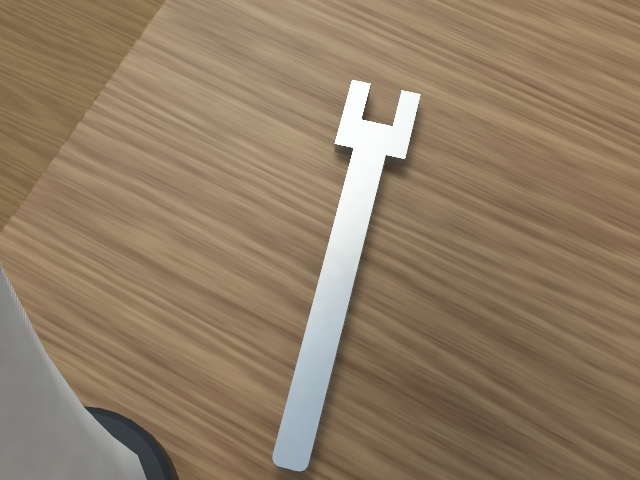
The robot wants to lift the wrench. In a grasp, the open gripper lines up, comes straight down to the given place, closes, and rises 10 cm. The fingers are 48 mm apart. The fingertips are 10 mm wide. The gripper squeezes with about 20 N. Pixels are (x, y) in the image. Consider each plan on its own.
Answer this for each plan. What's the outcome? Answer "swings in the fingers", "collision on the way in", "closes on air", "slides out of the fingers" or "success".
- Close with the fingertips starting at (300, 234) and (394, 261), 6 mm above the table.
success
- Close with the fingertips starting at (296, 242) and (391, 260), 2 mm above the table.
success
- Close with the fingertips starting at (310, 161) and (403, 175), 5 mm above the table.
success
